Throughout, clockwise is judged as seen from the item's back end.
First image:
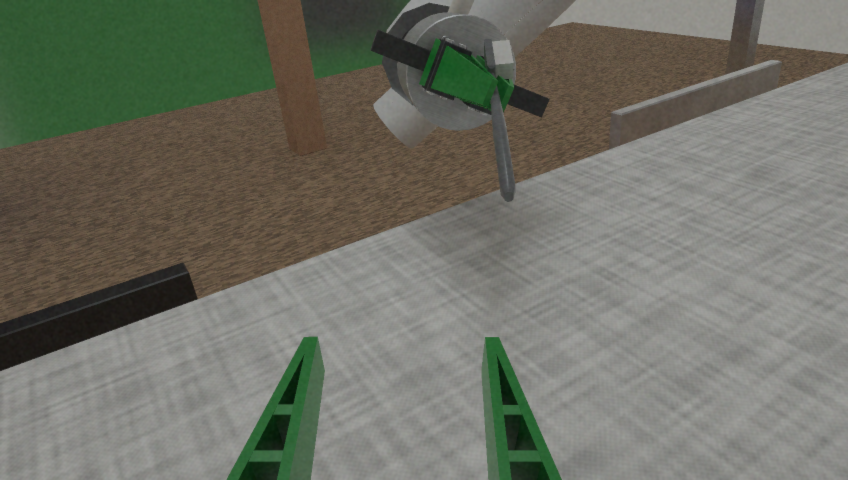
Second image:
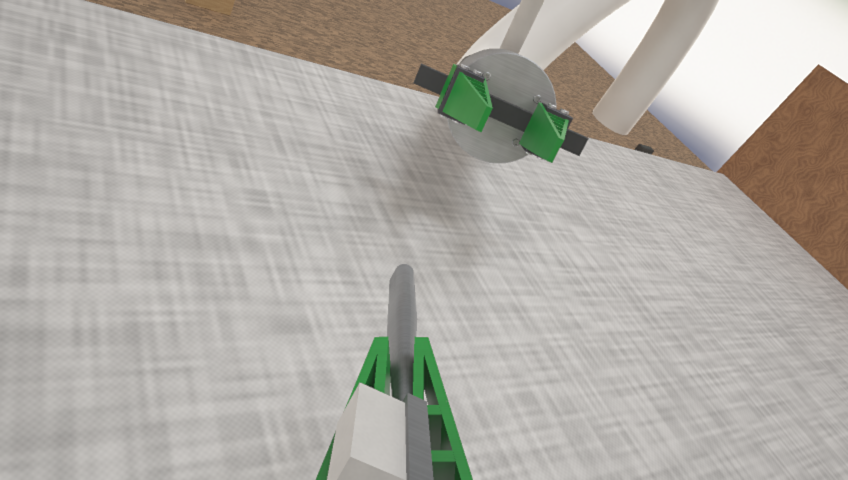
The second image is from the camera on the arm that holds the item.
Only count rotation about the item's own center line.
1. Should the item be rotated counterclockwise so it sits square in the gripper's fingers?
yes

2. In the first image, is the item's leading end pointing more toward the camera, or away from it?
toward
